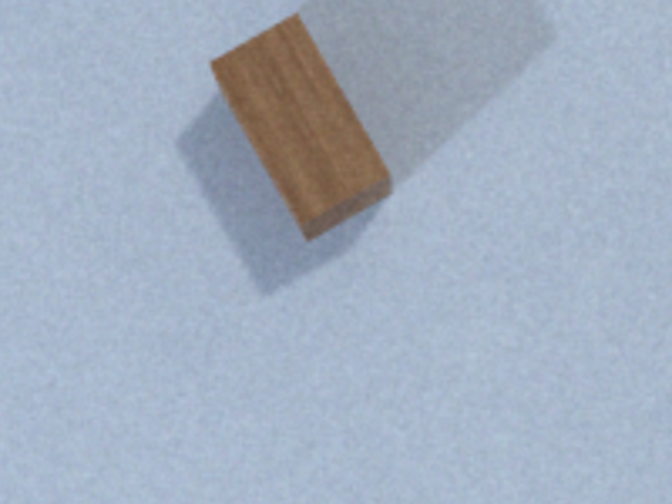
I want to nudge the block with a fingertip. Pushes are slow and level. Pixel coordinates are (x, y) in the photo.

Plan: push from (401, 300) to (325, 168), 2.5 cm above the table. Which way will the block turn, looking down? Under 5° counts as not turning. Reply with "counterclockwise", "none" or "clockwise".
none
